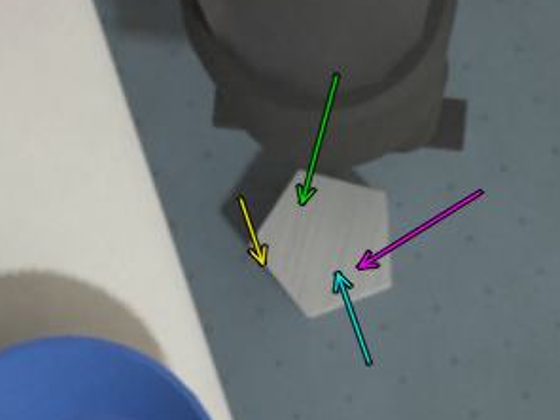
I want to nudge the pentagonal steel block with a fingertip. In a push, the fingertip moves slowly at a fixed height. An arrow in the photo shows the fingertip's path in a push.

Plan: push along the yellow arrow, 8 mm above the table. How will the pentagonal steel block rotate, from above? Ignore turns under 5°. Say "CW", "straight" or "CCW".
CCW
